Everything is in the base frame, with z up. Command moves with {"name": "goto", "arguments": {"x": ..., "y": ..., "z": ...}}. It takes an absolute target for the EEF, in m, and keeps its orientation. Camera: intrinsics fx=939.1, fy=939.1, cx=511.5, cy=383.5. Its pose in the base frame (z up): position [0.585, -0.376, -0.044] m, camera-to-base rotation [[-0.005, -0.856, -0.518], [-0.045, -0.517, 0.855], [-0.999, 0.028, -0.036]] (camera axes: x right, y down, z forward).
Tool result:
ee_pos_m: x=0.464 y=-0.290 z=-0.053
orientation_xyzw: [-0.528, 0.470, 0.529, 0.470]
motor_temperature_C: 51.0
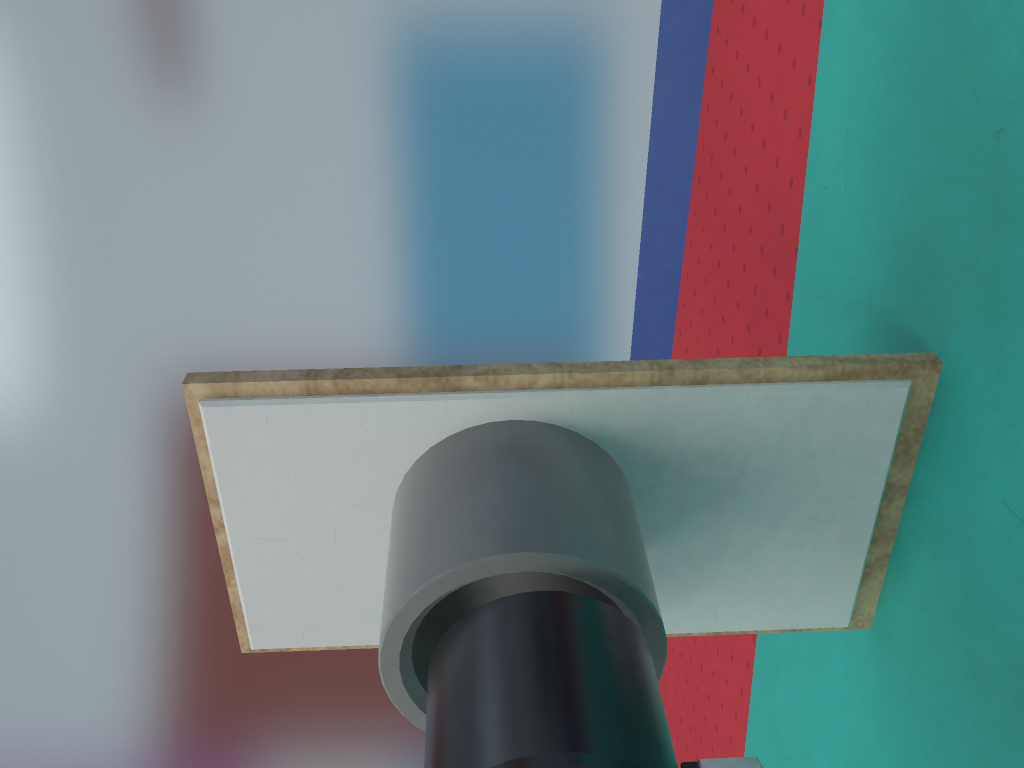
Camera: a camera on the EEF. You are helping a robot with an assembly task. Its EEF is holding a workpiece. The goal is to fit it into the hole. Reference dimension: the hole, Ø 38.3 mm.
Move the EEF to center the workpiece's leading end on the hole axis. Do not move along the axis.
{"name": "goto", "arguments": {"x": 0.461, "y": -0.290, "z": -0.051}}
